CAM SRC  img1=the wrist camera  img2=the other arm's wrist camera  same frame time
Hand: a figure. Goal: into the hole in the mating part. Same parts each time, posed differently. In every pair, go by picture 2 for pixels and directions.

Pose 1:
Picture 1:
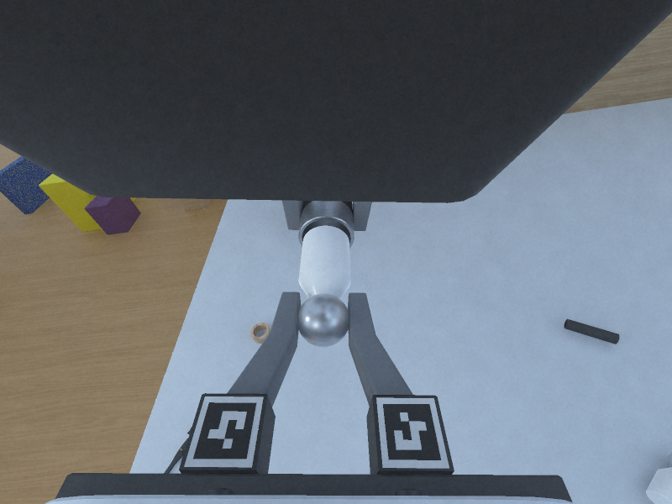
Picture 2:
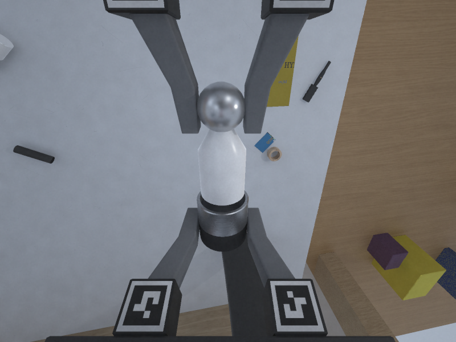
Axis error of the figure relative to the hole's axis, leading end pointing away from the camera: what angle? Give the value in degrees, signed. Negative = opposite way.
-0.1

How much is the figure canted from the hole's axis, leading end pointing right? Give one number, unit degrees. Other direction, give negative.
0.0
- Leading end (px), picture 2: x=222, y=192

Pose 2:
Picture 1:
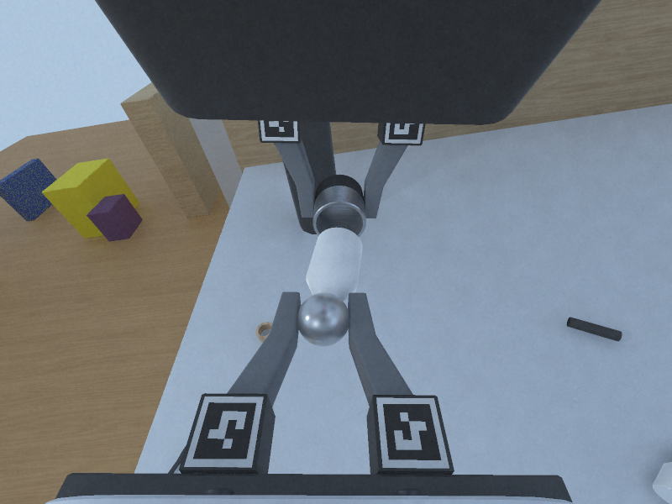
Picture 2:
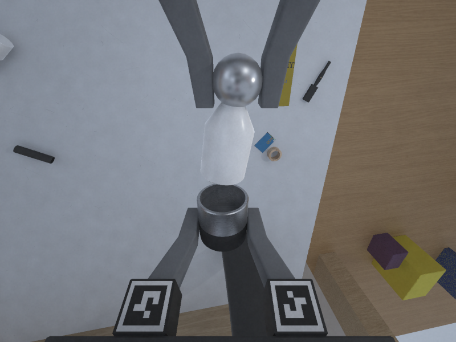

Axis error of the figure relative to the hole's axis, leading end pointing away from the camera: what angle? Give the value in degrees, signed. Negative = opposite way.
0.4

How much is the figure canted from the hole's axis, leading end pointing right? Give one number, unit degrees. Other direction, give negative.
-8.6
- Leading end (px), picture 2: x=222, y=173
